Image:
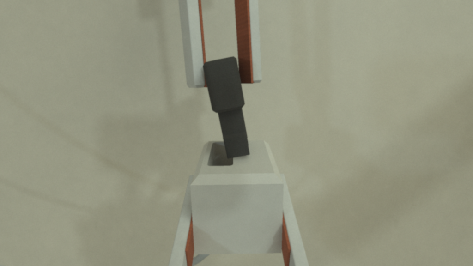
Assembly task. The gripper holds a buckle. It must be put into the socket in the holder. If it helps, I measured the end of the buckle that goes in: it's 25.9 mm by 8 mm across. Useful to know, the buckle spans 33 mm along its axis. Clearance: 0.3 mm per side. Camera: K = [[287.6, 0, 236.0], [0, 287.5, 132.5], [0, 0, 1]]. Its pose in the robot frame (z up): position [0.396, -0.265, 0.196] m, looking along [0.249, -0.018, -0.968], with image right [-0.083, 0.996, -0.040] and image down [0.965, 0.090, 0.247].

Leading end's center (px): x=238, y=146
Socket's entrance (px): x=221, y=152
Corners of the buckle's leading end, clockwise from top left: x=228, y=139, x=247, y=136, x=249, y=154, x=227, y=158
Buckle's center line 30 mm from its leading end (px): x=222, y=68
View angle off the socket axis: 71°
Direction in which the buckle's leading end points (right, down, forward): [0.19, 0.95, 0.26]
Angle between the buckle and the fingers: 8°

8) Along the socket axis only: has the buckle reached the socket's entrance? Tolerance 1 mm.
Yes
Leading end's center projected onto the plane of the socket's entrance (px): x=238, y=148
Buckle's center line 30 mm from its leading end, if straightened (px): x=237, y=66
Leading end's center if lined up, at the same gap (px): x=221, y=150

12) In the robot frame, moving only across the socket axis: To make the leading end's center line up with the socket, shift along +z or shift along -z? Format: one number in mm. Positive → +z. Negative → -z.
5

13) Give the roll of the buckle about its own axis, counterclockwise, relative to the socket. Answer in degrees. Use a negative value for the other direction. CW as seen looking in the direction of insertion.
0

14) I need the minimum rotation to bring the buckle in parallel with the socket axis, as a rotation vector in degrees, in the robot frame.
[0, 0, -10]

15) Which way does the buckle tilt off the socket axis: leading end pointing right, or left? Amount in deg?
Right, 10°

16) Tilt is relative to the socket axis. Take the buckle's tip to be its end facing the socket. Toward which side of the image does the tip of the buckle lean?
Right

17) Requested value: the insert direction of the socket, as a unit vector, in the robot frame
[1.00, 0.10, -0.02]

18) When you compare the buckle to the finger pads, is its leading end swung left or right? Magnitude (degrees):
Right, 8°

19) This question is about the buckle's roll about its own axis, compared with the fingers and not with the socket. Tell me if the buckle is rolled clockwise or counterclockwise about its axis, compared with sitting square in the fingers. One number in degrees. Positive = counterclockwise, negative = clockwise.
-26

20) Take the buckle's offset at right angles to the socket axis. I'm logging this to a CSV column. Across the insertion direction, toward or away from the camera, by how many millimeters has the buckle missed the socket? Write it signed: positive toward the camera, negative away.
-4

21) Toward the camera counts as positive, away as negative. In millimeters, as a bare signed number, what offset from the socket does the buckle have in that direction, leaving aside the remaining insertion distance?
-4
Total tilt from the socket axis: 10°
